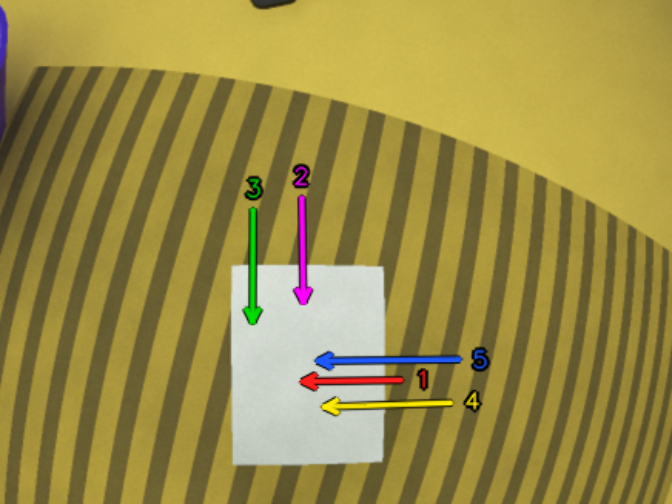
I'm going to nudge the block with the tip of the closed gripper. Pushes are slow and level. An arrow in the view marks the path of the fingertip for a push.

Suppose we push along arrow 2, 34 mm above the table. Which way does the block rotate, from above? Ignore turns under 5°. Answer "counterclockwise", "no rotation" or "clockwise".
no rotation
